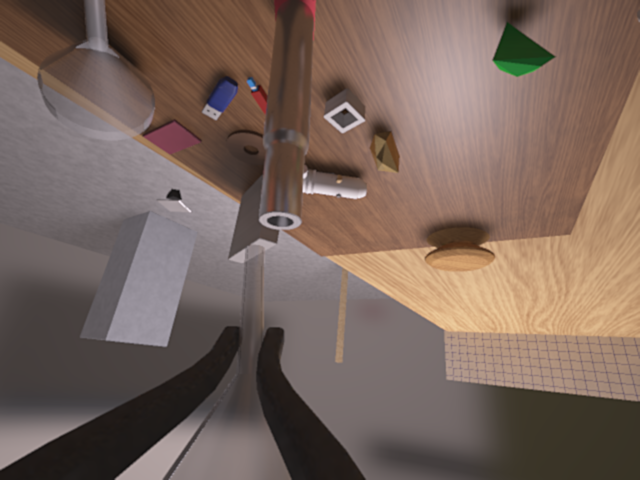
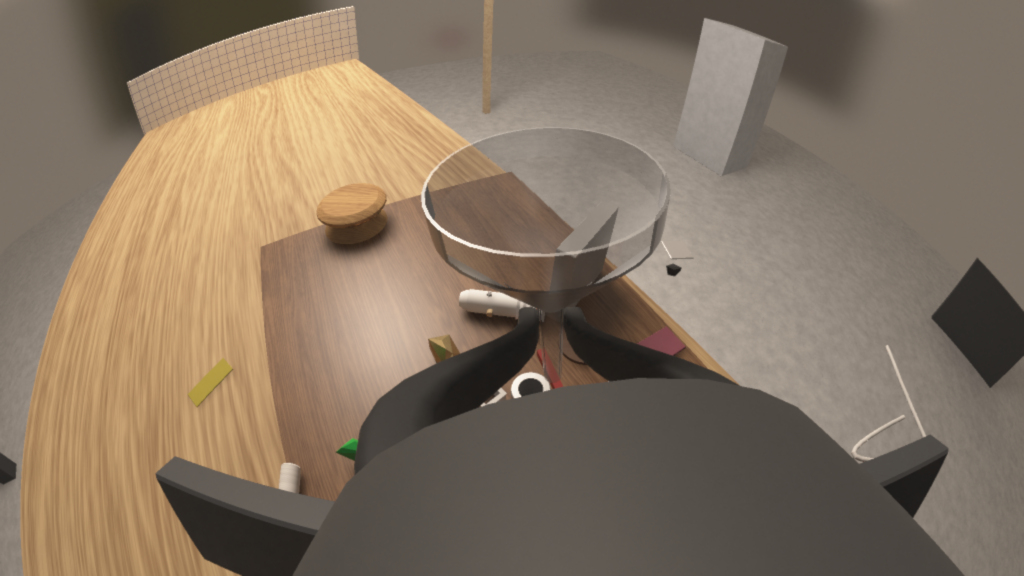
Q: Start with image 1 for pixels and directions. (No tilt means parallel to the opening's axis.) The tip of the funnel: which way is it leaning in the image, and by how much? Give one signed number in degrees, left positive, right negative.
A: 3°
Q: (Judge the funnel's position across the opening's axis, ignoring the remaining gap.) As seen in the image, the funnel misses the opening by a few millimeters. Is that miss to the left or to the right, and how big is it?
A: To the left, 9.2 mm
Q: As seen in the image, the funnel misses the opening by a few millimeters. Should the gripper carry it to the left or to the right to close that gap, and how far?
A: To the right, 9.2 mm
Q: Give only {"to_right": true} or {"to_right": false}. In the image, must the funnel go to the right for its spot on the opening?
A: {"to_right": true}
